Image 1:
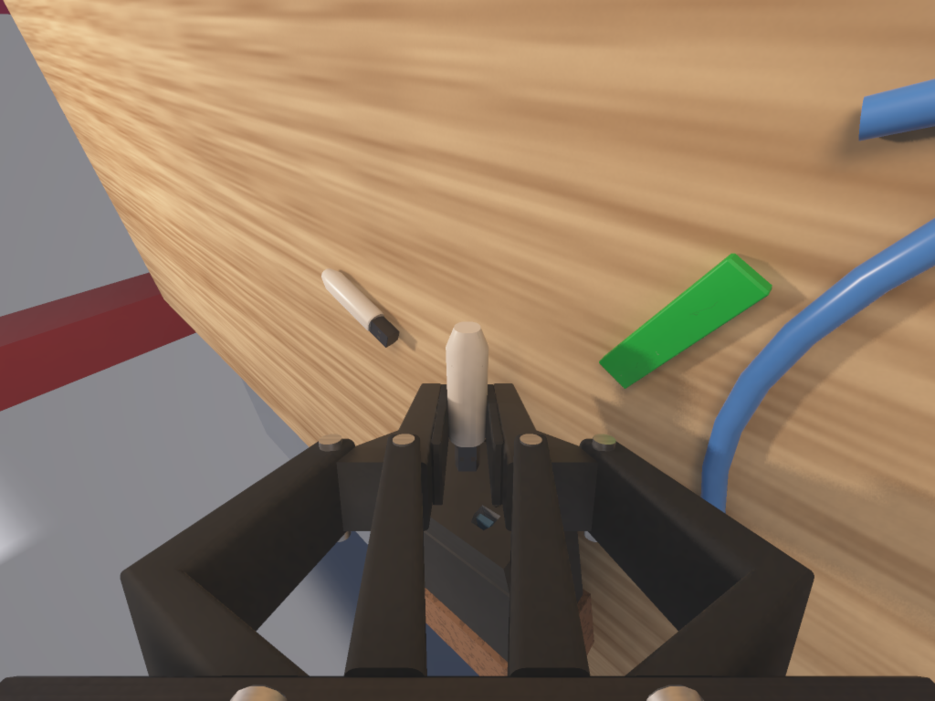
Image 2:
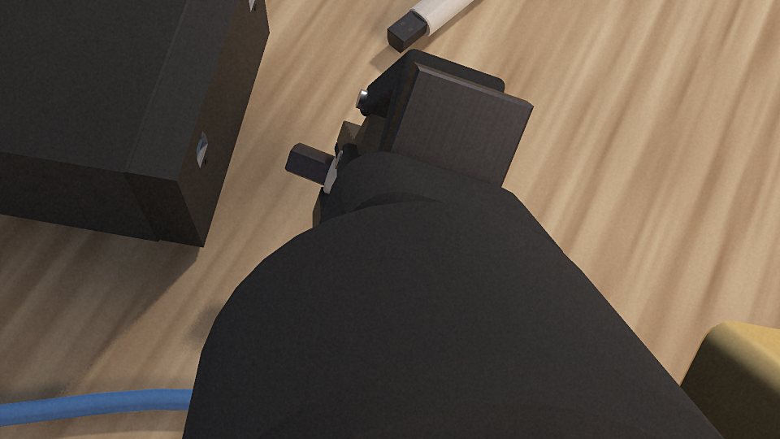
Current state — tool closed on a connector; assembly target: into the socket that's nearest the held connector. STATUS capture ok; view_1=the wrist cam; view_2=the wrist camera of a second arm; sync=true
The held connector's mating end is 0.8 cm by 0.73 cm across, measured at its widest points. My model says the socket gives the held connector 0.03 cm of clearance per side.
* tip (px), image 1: [467, 463]
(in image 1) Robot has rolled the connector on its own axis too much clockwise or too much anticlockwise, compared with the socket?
anticlockwise
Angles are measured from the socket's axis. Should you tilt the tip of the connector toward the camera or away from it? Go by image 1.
toward
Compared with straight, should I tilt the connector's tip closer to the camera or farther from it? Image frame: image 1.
Closer to the camera.
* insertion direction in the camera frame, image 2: [-0.98, -0.17, 0.05]
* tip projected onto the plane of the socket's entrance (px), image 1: [480, 514]
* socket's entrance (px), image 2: [201, 148]
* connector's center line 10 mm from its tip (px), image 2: [324, 170]
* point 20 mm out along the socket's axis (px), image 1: [474, 477]
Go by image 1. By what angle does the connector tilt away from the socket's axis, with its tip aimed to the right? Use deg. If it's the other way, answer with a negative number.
-10
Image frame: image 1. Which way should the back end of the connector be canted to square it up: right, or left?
It should be canted left.
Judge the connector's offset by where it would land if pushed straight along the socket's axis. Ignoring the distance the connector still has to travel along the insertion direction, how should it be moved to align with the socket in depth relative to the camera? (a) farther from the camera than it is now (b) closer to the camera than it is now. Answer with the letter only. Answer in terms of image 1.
b
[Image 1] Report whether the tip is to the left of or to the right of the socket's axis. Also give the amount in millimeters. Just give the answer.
left, 1.0 mm
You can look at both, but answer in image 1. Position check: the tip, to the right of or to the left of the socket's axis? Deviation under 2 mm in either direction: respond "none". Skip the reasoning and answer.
none
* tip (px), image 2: [291, 157]
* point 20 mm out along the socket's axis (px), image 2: [271, 160]
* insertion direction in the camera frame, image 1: [0.19, 0.87, 0.46]
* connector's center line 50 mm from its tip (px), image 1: [467, 328]
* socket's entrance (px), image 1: [484, 518]
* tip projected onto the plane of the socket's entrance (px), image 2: [204, 142]
